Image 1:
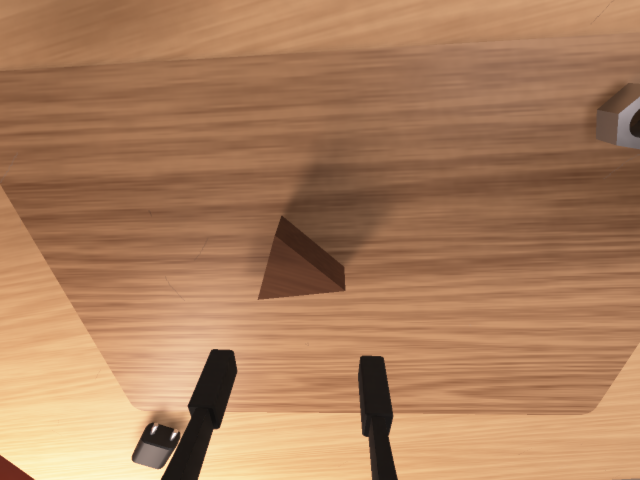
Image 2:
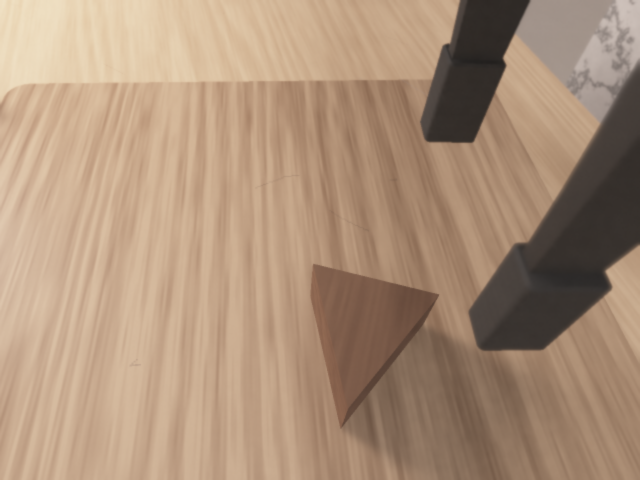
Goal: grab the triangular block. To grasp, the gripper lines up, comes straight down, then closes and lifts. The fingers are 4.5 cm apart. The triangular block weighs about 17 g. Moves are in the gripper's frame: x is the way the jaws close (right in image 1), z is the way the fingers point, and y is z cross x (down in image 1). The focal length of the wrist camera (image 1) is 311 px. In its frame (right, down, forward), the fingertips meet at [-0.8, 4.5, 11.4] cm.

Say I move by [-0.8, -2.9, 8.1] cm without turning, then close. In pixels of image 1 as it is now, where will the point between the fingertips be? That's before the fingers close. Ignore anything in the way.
[296, 201]

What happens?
The fingers miss it, and close on air.

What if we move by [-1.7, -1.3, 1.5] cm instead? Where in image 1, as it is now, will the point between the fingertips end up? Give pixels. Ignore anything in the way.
[255, 307]

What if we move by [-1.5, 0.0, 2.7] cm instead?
[269, 310]
